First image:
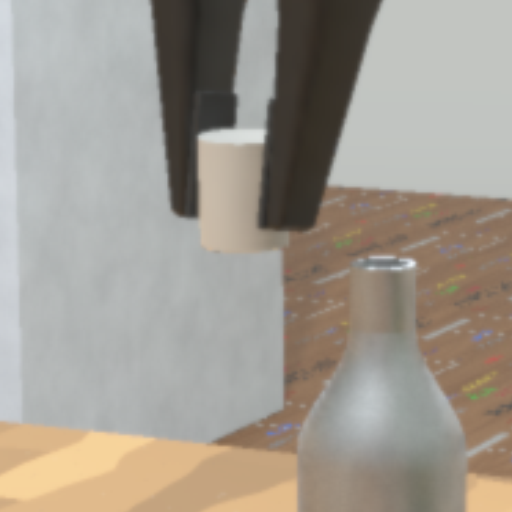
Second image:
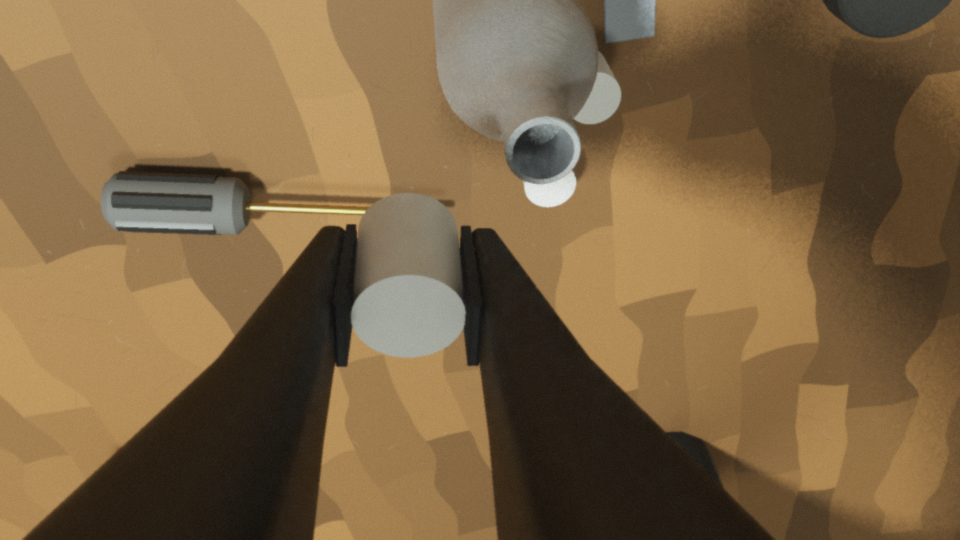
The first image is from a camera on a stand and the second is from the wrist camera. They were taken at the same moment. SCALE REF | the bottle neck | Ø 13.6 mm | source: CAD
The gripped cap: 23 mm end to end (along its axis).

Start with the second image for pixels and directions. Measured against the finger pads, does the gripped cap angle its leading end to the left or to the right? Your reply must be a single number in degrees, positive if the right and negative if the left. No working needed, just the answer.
-1
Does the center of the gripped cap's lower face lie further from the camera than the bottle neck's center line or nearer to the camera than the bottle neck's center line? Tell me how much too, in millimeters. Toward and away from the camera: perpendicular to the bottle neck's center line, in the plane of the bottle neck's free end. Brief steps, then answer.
The second image: leading end at [408, 233], bottle neck at [543, 152]
The first image: leading end at [245, 244], bottle neck at [382, 263]
Let g be the gap along the axis, d the offset away from the second image's camera, and s the offset to the right in the second image
s ≈ -26.1 mm
In the second image it looks 6.9 mm out along the axis: 0.51 g + 0.85 d + 0.17 s = 6.9
In the first image it looks 3.7 mm out along the axis: 0.98 g - 0.15 d - 0.09 s = 3.7
Solving: g = 3.1 mm, d = 11.5 mm
Answer: 11.5 mm further
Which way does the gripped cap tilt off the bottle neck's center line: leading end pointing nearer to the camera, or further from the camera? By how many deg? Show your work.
If it were straight, the gripped cap would be seen about 35° from end-on
It's seen about 37° from end-on
Its back end leans 37 - 35 = 2° further from the camera, so its leading end points nearer to the camera
Answer: 2 degrees nearer
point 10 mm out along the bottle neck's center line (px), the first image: [382, 215]
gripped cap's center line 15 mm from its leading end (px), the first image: [243, 172]
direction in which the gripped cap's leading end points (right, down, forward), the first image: [0.00, 0.96, 0.28]
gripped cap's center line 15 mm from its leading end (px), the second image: [408, 287]
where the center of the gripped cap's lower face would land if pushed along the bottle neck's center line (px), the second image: [408, 223]
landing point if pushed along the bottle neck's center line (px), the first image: [245, 259]
